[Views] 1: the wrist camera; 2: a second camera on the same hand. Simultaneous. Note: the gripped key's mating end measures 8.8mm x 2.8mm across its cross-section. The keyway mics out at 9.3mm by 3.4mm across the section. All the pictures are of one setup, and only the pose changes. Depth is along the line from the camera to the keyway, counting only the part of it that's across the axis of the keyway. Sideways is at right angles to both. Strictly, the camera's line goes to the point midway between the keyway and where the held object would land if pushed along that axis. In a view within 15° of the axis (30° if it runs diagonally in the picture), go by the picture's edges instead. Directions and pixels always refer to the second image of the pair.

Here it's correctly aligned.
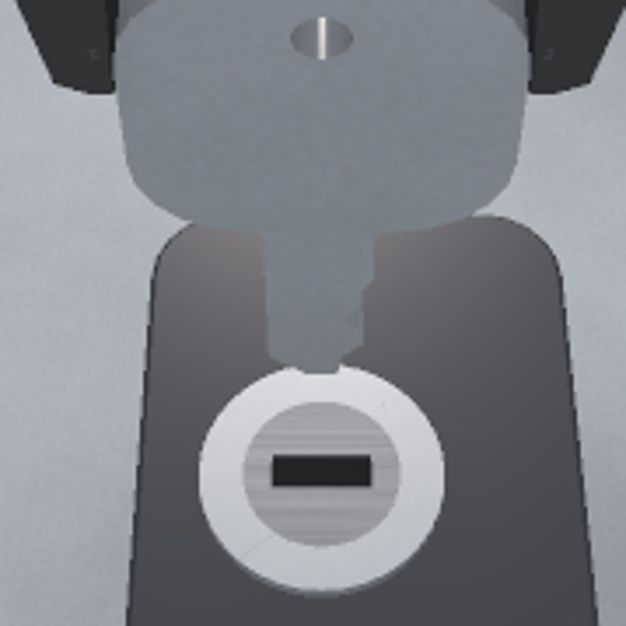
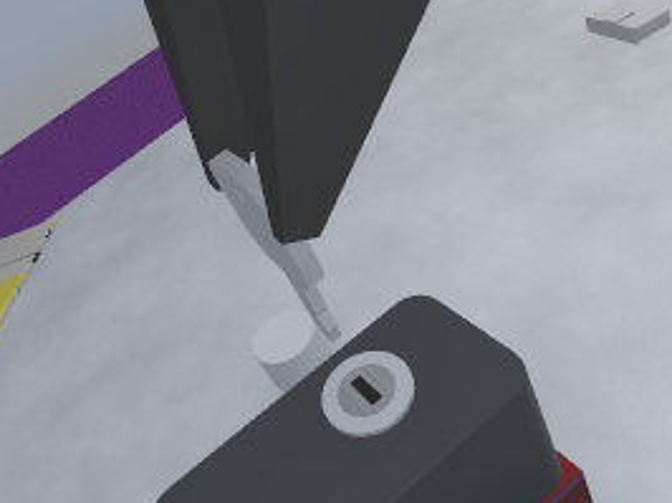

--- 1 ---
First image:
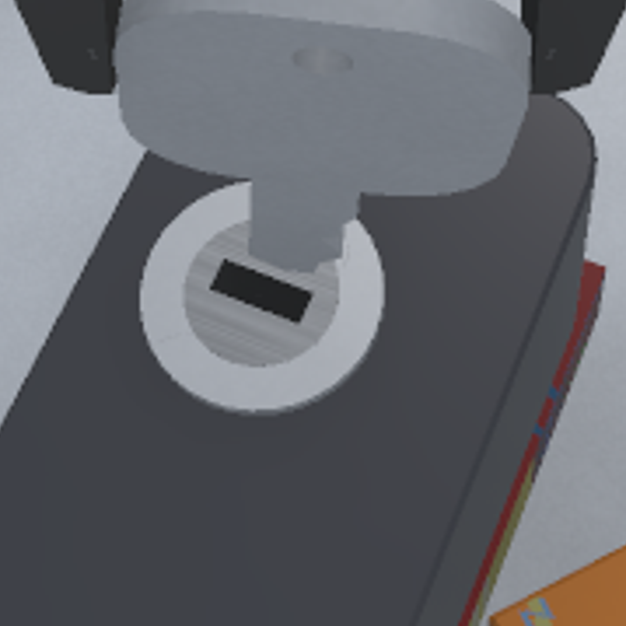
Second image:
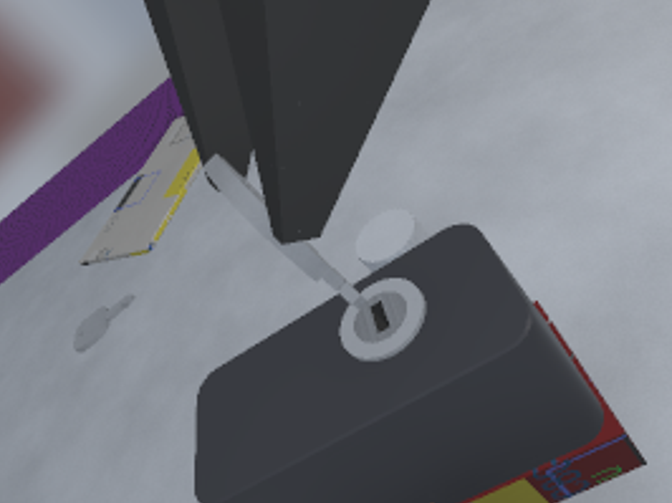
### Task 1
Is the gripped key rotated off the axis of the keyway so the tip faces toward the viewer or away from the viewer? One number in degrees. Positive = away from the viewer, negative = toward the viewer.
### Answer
8
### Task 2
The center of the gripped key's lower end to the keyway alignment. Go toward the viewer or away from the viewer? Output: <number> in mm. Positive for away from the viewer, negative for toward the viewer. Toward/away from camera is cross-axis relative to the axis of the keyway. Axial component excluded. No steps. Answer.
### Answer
4.8
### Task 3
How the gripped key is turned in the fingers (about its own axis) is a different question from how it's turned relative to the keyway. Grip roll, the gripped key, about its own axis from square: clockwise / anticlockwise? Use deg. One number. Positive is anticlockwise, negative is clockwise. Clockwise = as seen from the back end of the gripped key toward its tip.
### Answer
-6
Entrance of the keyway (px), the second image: [379, 316]
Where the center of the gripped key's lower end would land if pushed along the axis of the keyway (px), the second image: [386, 330]

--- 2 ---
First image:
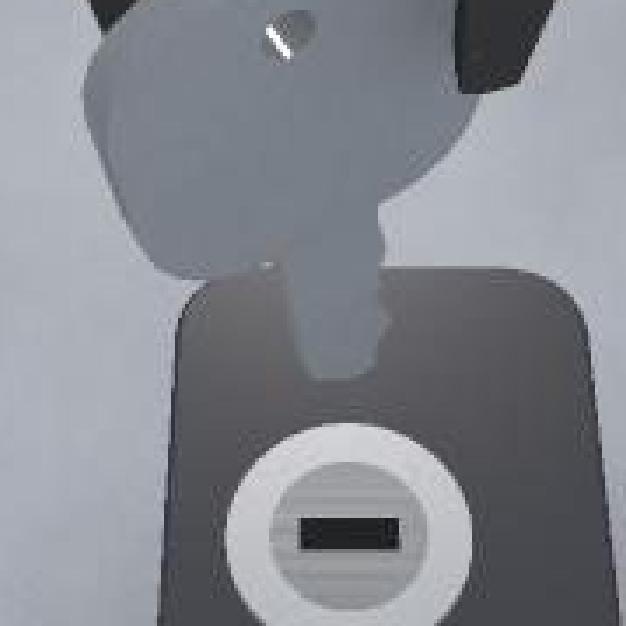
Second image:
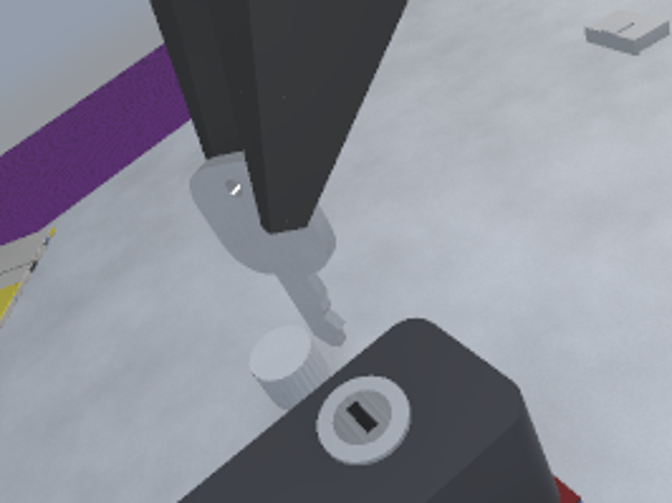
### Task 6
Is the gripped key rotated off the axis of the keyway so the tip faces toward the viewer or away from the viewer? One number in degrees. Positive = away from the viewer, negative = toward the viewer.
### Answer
-8
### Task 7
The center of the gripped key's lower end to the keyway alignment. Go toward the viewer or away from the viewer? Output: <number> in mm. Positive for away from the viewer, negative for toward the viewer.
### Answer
-0.6
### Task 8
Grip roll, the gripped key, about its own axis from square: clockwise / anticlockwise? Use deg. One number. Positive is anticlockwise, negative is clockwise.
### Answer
29
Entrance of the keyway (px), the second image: [361, 416]
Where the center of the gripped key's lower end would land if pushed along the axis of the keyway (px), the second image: [376, 405]

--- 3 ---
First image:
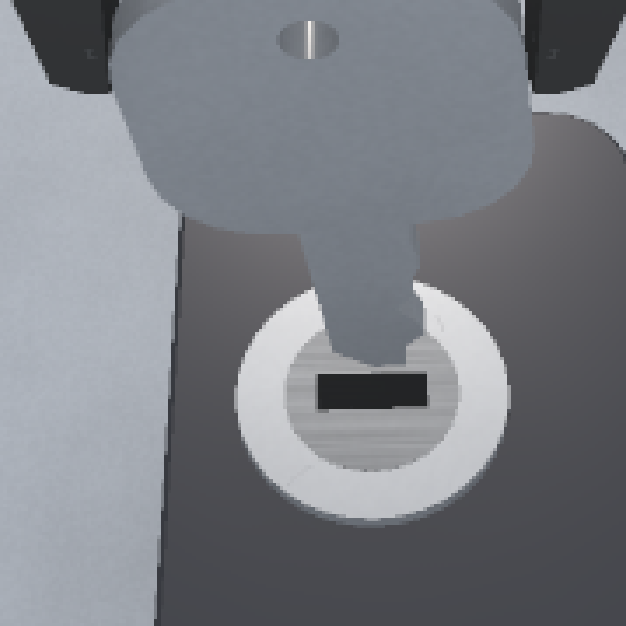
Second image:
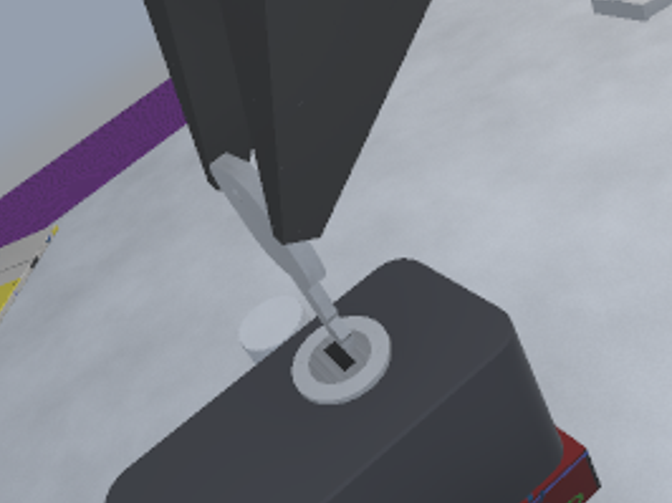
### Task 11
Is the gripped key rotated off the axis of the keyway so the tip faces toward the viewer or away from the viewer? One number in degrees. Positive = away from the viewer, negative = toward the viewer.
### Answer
-5
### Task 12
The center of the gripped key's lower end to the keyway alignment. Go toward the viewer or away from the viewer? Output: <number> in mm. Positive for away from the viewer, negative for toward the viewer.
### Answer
1.1
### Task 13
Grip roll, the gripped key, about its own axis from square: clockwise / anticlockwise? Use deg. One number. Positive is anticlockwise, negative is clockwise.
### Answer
0
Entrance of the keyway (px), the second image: [339, 355]
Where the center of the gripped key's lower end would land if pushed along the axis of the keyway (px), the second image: [352, 351]

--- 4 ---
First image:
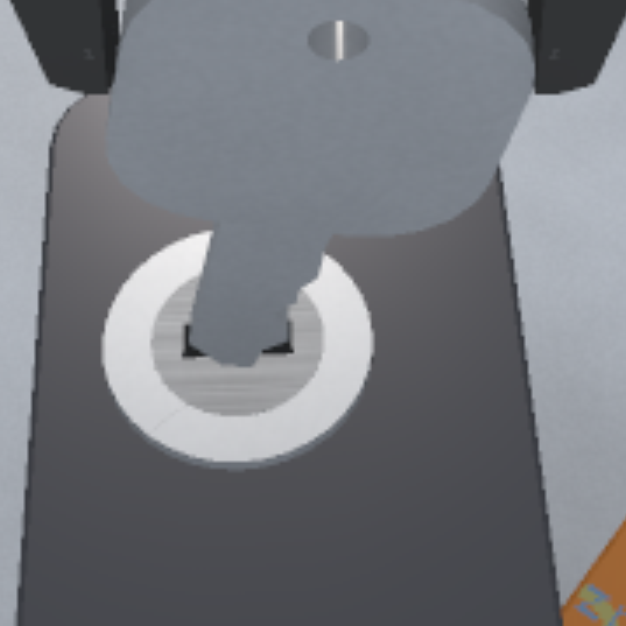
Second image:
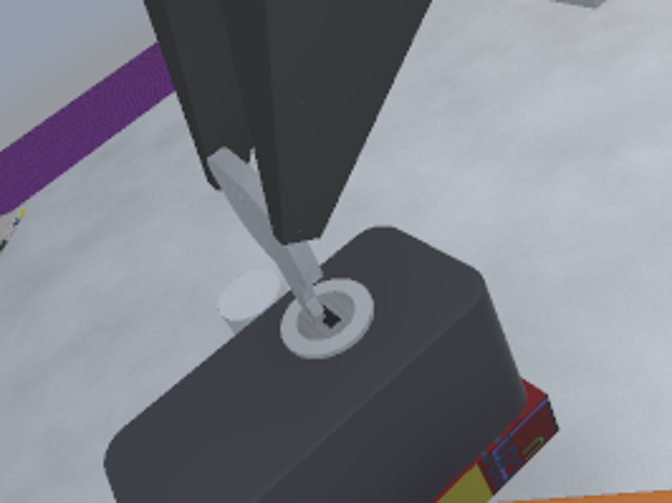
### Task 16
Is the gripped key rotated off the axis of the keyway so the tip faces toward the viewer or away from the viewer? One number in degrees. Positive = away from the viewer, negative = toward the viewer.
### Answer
11
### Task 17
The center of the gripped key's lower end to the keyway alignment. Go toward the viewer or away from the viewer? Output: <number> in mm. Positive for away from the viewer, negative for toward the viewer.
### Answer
0.4
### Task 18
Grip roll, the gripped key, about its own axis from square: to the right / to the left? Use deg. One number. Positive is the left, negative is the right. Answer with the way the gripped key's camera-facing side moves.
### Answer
0
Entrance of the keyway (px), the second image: [325, 315]
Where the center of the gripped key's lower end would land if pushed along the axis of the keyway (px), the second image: [319, 319]
